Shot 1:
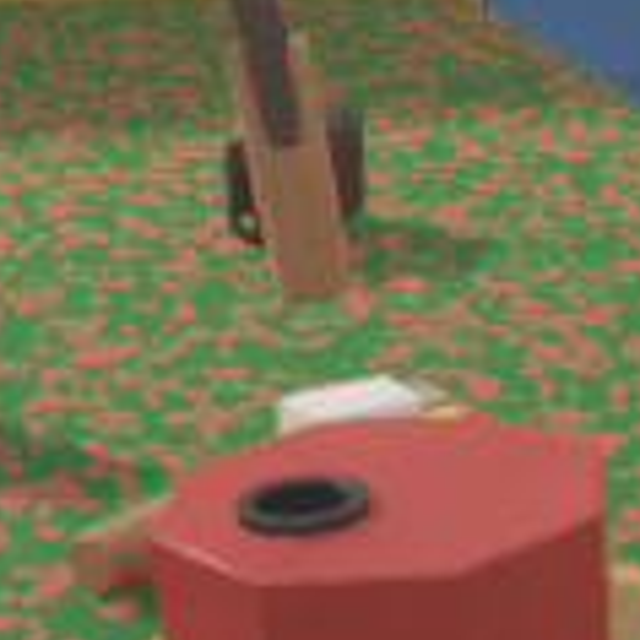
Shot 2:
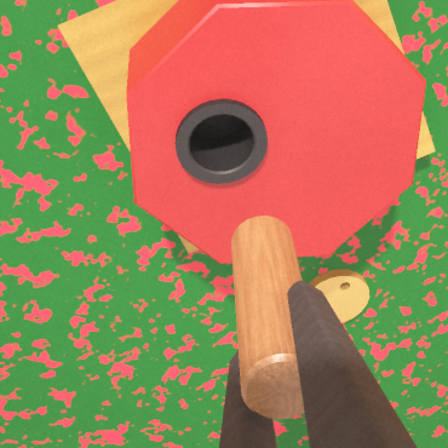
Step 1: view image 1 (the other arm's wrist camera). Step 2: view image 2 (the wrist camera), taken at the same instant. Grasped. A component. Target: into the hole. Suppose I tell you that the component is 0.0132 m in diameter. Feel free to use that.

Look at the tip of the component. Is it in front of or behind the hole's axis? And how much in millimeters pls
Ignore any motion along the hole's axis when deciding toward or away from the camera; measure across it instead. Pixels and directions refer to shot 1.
0.3 mm behind

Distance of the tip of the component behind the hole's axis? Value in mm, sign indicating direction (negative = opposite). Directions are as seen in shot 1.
+0.3

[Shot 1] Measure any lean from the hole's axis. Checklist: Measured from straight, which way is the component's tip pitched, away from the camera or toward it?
The tip is pitched 2° toward the camera.

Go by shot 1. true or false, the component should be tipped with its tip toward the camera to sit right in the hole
false

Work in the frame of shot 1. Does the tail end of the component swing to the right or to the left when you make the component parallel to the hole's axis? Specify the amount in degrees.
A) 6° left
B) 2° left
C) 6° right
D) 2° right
C
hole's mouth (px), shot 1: [302, 497]
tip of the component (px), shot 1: [317, 293]
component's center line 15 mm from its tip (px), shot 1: [298, 206]
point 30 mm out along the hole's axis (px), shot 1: [284, 331]
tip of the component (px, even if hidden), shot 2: [261, 240]
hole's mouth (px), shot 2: [222, 144]
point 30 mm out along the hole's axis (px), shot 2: [234, 213]
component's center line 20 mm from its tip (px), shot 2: [270, 300]
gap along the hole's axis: 36.0 mm
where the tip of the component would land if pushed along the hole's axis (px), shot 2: [242, 154]
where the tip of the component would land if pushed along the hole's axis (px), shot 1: [337, 493]

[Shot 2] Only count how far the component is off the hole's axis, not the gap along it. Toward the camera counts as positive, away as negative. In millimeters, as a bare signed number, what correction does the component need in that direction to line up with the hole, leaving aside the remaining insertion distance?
4.1

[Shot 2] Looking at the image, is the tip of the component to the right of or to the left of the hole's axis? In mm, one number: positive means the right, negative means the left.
+4.5

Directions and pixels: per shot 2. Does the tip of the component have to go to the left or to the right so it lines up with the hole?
left

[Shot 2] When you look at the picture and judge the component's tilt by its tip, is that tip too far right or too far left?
The tip is too far right.

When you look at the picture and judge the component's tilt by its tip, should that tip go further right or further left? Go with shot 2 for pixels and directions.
The tip should go further left.
